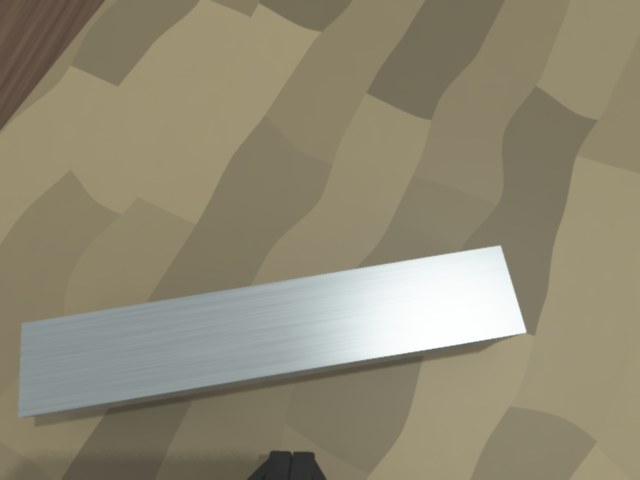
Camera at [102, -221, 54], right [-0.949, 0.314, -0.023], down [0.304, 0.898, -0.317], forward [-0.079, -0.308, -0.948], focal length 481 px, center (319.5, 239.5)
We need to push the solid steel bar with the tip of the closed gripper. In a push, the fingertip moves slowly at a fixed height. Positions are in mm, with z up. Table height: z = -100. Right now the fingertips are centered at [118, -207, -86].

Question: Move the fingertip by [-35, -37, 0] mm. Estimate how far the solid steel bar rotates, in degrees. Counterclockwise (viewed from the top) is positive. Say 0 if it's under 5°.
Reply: 19

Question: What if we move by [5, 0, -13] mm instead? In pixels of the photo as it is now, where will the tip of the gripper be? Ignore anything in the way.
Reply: [280, 471]

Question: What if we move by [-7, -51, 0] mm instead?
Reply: [263, 287]
